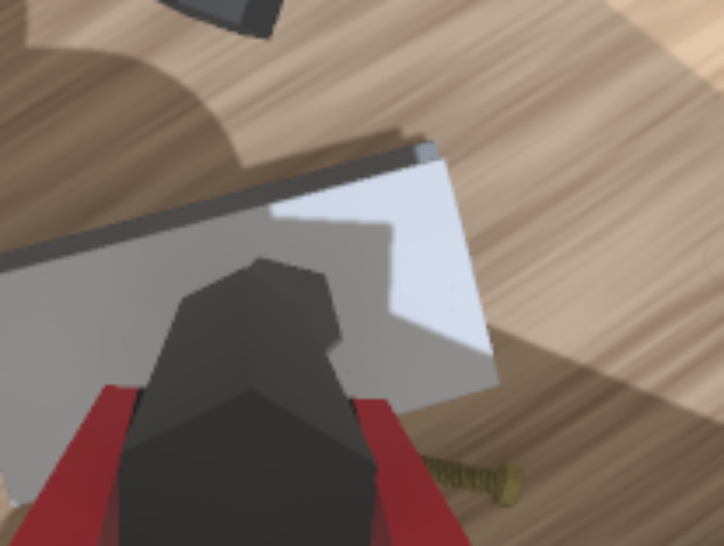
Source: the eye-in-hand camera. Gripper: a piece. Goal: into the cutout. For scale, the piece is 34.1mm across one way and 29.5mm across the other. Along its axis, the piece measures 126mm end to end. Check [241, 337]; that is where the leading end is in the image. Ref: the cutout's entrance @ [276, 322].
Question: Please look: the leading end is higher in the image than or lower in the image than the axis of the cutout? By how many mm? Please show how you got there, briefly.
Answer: Leading end at [241, 337], cutout at [276, 322]
Gap along the axis ≈ 10.8 mm
Pushed straight in, it lands at [242, 328]
Its miss has a component of 5.8 px down in the image
Scale that way ≈ 3.89 px/mm
Offset = 5.8 / 3.89 = 1.5 mm
So: Lower, 1.5 mm
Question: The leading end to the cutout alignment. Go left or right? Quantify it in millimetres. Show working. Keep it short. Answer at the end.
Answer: Leading end at [241, 337], cutout at [276, 322]
Gap along the axis ≈ 10.8 mm
Pushed straight in, it lands at [242, 328]
Its miss has a component of 33.9 px left
Scale that way ≈ 3.99 px/mm
Offset = 33.9 / 3.99 = 8.5 mm
So: Right, 8.5 mm
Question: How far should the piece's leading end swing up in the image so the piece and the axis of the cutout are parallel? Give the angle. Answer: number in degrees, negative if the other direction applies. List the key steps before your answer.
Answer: Leading end at [241, 337]
50 mm back along its center line: [242, 384]
If it were straight, that would be at [234, 389]
The difference has a component of 5.5 px up in the image
At about 5.04 px/mm, that's 5.5 / 5.04 = 1.1 mm
Its rear end leans asin(1.1 / 50) = 1° that way, so its leading end points down in the image
So: 1
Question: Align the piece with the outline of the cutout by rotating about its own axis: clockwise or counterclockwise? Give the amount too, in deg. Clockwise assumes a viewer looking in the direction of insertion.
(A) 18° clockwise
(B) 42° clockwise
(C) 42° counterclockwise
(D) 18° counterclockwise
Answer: D
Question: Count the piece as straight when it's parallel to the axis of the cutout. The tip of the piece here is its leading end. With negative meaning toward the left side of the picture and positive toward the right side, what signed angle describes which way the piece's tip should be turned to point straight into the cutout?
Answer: +2°
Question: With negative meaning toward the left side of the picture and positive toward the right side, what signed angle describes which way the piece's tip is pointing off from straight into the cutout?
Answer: -2°
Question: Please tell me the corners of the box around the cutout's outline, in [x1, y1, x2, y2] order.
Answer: [211, 258, 340, 384]
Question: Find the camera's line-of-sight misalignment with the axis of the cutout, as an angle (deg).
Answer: 11°
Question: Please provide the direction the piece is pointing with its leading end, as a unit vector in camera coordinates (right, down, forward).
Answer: [-0.06, 0.02, 1.00]
